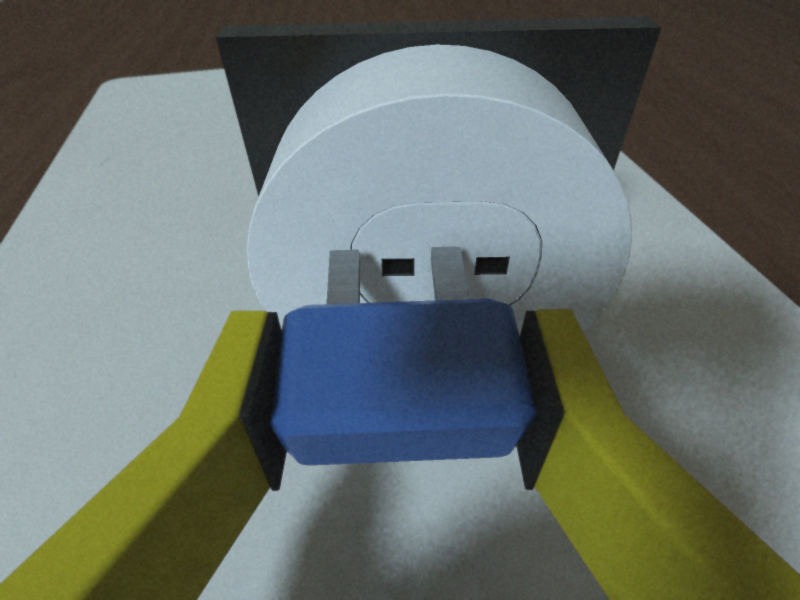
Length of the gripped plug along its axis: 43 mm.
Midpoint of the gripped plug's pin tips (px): [395, 252]
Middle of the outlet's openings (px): [444, 266]
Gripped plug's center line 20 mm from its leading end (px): [399, 329]
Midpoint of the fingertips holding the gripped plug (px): [401, 354]
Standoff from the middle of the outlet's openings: 3.2 mm
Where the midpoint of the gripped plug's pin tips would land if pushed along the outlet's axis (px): [395, 243]

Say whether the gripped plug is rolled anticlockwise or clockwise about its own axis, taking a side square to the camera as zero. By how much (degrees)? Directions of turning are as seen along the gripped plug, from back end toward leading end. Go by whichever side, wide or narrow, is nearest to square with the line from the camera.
Clockwise, 1 deg

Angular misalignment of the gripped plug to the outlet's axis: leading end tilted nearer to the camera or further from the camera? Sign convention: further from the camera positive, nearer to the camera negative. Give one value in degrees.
-9

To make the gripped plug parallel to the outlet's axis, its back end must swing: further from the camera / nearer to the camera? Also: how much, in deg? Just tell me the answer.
Nearer, 9 deg

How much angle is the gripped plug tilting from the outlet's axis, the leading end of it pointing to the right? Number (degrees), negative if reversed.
-2

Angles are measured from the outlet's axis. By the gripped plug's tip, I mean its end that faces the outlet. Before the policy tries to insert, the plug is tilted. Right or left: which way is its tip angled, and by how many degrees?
Left, 2 degrees

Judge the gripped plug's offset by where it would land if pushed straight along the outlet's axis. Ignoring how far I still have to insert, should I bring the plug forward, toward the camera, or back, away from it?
I should bring it back.
